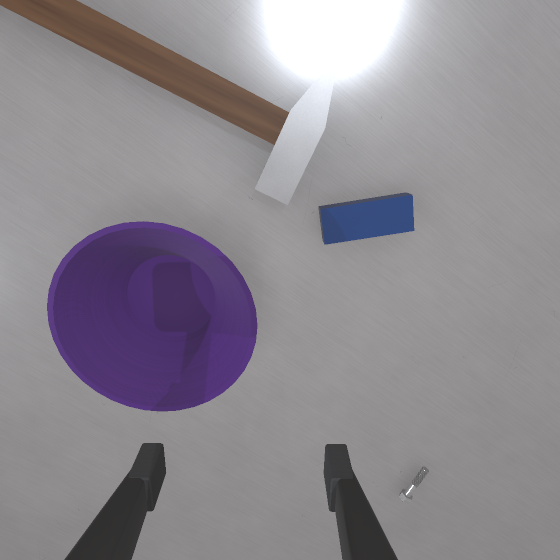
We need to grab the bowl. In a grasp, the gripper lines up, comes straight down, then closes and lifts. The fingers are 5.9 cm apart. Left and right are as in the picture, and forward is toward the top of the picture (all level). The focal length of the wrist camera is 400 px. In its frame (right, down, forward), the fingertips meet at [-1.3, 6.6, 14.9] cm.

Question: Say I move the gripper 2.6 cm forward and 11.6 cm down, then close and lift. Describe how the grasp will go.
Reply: It swings in the fingers, since they grip too far from its center of mass.

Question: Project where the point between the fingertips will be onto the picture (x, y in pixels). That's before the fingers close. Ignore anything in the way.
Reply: [257, 286]

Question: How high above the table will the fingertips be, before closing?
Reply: 3.0 cm

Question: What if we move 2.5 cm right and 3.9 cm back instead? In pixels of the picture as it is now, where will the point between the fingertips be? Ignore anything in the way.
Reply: [308, 534]

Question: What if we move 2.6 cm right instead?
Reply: [315, 458]

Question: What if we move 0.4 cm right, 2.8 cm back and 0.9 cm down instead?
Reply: [258, 495]

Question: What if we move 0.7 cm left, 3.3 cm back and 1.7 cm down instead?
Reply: [233, 489]
